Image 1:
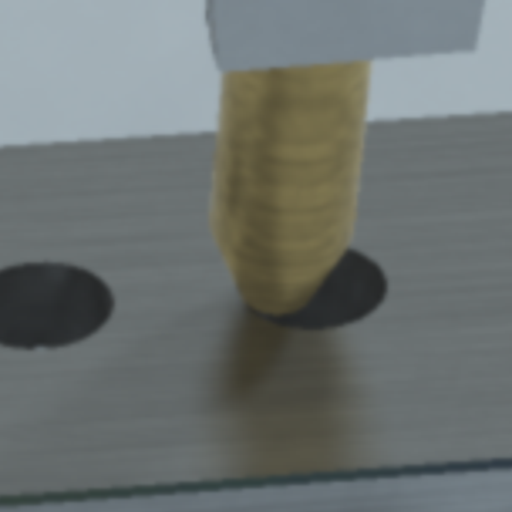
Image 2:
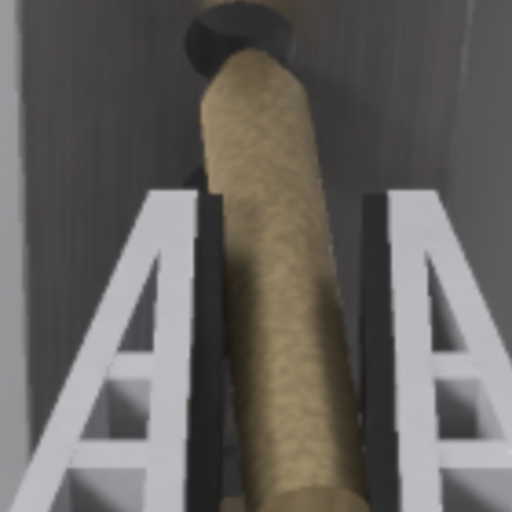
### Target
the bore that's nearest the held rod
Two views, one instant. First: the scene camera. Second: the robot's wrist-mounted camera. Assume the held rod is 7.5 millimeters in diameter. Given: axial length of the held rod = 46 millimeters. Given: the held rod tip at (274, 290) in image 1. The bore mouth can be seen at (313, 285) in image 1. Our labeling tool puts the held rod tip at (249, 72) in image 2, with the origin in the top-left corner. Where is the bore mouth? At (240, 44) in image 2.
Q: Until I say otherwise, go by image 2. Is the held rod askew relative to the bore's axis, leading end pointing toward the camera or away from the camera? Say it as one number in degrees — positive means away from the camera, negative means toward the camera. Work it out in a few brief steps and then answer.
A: If it were straight, the held rod would be seen about 39° from end-on
It's seen about 35° from end-on
Its rear end leans 39 - 35 = 4° toward the camera, so its leading end points away from the camera
So: 4
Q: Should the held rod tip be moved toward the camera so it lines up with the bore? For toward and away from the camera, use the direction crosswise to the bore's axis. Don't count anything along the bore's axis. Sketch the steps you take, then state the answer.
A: Image 2: leading end at (249, 72), bore at (240, 44)
Image 1: leading end at (274, 290), bore at (313, 285)
Let g be the gap along the axis, d the offset away from image 2's camera, and s the offset to the right in image 2
s ≈ 0.7 mm
In image 2 it looks 1.9 mm out along the axis: 0.63 g + 0.78 d = 1.9
In image 1 it looks -0.3 mm out along the axis: 0.81 g - 0.07 d - 0.58 s = -0.3
Solving: g = 0.3 mm, d = 2.2 mm
So: Yes
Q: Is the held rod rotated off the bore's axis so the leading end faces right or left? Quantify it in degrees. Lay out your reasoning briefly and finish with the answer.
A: Leading end at (249, 72)
30 mm back along its center line: (287, 350)
If it were straight, that would be at (244, 378)
The difference has a component of 42.6 px right
At about 16.16 px/mm, that's 42.6 / 16.16 = 2.6 mm
Its rear end leans asin(2.6 / 30) = 5° that way, so its leading end points left
So: Left, 5°
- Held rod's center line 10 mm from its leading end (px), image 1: (289, 139)
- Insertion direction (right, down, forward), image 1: [0.02, 0.85, 0.53]
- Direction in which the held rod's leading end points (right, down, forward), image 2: [-0.09, -0.61, 0.79]
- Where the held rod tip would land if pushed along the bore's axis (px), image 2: (249, 68)
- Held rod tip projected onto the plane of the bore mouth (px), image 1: (274, 296)
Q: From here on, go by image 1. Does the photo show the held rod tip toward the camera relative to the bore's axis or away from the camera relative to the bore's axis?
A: Toward
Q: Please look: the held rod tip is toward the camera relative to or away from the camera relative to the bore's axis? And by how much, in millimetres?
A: Toward, 0.9 mm
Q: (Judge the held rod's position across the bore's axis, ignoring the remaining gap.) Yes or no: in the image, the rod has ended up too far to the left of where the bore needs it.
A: Yes
